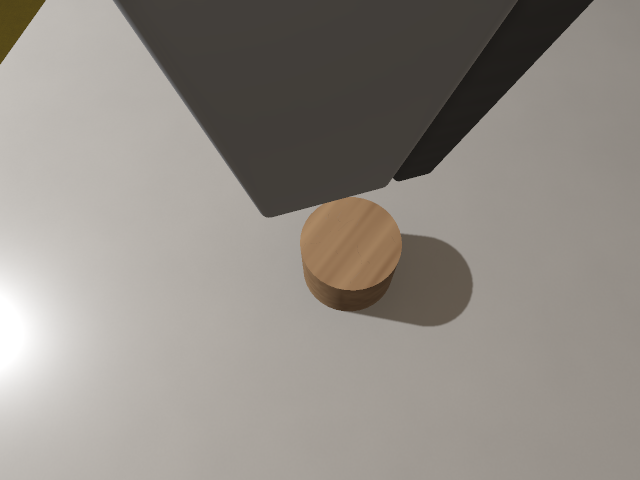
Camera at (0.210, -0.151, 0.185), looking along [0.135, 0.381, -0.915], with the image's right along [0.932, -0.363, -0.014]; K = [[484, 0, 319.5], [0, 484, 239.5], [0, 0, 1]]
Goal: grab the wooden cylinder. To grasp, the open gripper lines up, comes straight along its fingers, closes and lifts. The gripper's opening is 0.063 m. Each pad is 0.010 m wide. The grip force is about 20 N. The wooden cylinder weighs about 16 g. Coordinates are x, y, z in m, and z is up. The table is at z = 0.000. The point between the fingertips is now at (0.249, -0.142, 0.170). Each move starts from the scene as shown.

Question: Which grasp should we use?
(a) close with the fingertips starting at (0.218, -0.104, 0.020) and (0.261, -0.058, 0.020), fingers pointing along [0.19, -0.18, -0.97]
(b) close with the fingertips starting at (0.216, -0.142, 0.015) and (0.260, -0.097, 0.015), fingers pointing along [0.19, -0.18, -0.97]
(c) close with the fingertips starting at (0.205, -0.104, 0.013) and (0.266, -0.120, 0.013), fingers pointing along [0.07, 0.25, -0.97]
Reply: (a)

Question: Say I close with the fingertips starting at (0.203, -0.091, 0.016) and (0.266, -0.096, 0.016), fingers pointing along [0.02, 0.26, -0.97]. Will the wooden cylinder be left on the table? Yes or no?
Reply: No

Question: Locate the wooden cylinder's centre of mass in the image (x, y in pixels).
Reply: (349, 255)

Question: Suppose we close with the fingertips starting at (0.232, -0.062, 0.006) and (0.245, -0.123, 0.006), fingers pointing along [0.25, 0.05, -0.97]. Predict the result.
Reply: It's held firmly, and lifts cleanly.

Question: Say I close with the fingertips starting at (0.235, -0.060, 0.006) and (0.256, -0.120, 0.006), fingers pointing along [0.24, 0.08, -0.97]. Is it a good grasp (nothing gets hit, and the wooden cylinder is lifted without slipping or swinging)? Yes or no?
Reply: Yes

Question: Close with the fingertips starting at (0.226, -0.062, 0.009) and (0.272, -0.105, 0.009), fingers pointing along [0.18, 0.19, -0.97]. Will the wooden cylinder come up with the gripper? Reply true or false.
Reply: true
